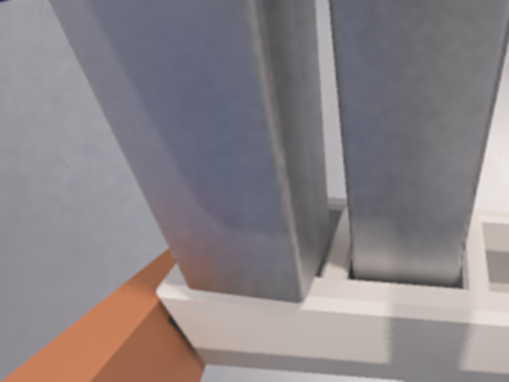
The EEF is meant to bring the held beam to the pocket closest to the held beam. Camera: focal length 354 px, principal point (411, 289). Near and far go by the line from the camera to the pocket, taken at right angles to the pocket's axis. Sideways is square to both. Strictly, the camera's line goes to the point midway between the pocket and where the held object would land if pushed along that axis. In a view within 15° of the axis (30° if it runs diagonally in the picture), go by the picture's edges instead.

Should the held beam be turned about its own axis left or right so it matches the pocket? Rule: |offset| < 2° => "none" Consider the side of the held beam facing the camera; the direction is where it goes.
none
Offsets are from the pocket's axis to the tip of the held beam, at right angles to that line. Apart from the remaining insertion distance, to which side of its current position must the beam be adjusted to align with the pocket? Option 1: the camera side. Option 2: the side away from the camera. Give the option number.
2
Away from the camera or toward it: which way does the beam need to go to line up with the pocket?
away
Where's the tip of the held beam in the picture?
(265, 257)
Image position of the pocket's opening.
(279, 232)
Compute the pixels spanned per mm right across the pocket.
5.1
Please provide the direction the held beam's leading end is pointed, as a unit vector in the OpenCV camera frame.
[-0.11, 0.69, 0.72]
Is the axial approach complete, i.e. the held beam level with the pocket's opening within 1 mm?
Yes
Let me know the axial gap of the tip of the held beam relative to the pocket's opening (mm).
1 mm
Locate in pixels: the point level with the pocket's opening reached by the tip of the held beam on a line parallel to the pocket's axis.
(266, 260)
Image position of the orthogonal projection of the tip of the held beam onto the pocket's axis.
(278, 229)
